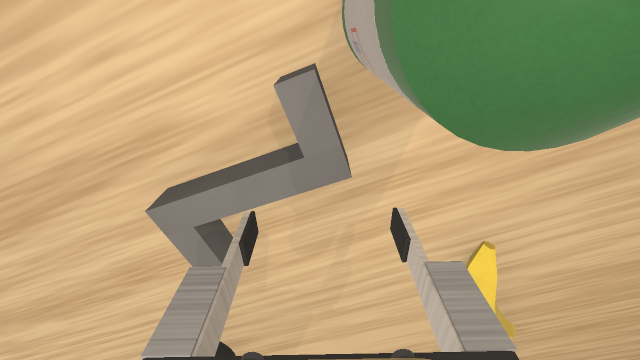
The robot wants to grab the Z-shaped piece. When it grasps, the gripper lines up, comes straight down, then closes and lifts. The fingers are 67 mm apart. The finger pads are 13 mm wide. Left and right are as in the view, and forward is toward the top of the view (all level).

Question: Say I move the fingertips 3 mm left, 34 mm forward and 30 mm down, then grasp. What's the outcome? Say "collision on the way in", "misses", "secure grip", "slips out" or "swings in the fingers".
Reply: secure grip

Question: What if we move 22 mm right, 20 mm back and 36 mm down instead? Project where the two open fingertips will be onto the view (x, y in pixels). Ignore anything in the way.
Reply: (304, 211) and (406, 209)
